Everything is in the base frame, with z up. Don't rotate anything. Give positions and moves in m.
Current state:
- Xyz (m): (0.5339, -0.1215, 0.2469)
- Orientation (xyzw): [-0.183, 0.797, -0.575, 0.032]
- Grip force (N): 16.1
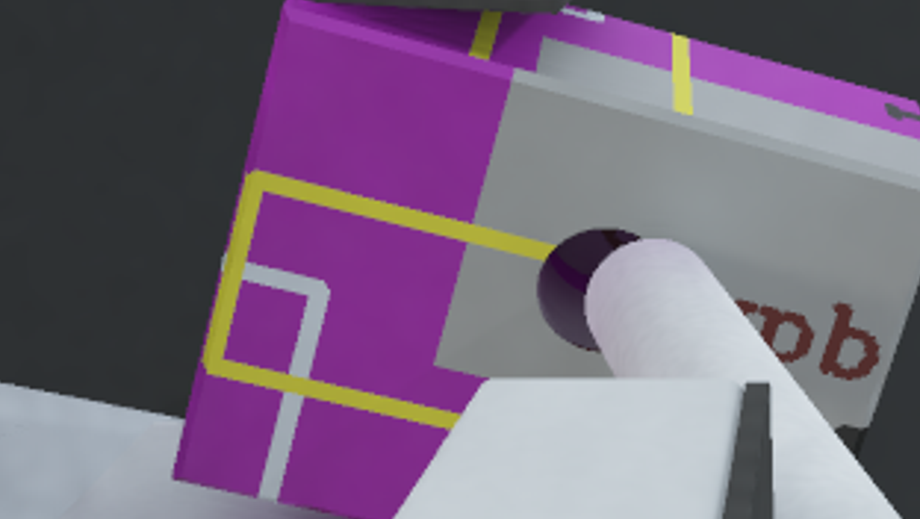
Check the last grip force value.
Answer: 16.1 N
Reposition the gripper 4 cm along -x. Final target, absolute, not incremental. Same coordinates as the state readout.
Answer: (0.4939, -0.1215, 0.2469)
